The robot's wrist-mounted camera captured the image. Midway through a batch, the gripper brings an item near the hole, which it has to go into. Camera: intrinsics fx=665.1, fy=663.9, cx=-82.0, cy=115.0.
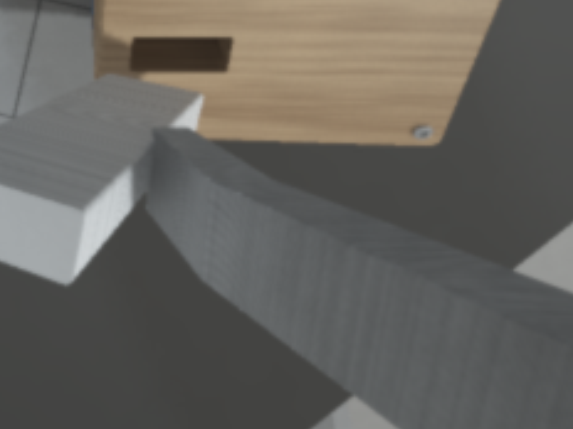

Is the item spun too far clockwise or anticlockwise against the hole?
clockwise
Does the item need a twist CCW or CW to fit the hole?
It needs a 5.0° twist CCW.
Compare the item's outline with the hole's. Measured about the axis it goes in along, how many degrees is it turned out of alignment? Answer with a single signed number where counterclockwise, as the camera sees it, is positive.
-5.0 degrees
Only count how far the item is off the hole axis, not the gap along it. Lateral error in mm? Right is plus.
-8.9 mm
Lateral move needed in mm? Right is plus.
8.9 mm
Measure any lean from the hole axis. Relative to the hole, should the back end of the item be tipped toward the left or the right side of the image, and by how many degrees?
Toward the right side, 12.0 degrees
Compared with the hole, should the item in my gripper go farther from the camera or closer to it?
It should go closer to the camera.
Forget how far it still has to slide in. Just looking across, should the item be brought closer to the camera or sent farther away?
closer
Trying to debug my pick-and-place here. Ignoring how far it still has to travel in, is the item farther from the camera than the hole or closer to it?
Farther
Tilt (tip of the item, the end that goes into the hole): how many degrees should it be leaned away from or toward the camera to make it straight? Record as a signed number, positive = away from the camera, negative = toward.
-27.1°
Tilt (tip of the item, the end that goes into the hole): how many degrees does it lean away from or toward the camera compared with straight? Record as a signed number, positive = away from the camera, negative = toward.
27.1°
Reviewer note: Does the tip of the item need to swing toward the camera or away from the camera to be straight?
The tip needs to swing 27.1° toward the camera.
